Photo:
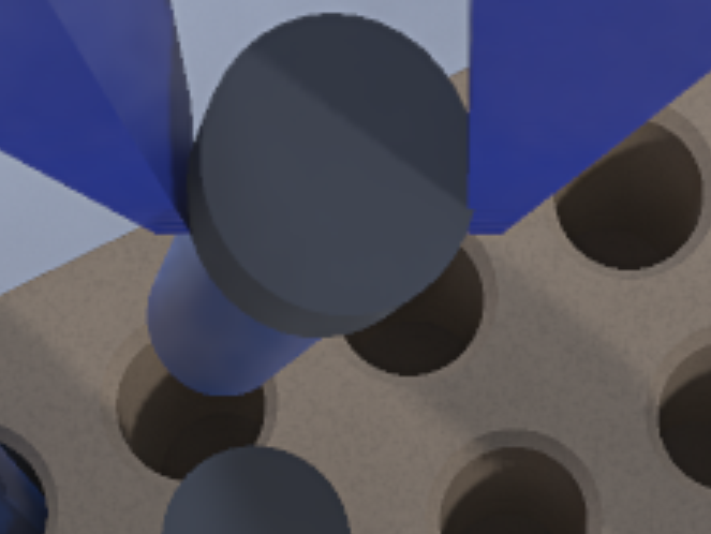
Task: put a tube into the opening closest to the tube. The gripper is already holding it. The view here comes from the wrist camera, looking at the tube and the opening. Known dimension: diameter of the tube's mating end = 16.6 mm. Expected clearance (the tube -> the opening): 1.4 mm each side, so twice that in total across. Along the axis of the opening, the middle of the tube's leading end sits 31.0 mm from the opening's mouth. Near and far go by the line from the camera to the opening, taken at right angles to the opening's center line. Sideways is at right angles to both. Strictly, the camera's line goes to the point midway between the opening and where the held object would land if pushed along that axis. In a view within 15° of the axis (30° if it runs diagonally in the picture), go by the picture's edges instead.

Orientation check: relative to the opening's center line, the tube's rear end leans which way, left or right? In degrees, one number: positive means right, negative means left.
7
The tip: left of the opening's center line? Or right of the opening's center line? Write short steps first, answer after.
Tip at (219, 320), opening at (188, 402)
Gap along the axis ≈ 31.0 mm
Pushed straight in, it lands at (248, 399)
Its miss has a component of 56.0 px right
Scale that way ≈ 7.7 px/mm
Offset = 56.0 / 7.7 = 7.3 mm
Answer: Right
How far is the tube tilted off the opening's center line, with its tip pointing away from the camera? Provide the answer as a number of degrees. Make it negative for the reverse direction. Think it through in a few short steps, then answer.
Tip at (219, 320)
50 mm back along its center line: (273, 253)
If it were straight, that would be at (151, 135)
The difference has a component of 146.6 px toward the camera
At about 11.36 px/mm, that's 146.6 / 11.36 = 12.9 mm
Its rear end leans asin(12.9 / 50) = 15° that way, so its tip points away from the camera
Answer: 15
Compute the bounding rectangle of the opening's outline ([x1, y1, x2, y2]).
[114, 326, 263, 478]
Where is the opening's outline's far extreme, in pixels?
(159, 332)
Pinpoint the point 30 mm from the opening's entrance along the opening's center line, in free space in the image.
(153, 327)
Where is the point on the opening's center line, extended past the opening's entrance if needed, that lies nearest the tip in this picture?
(152, 324)
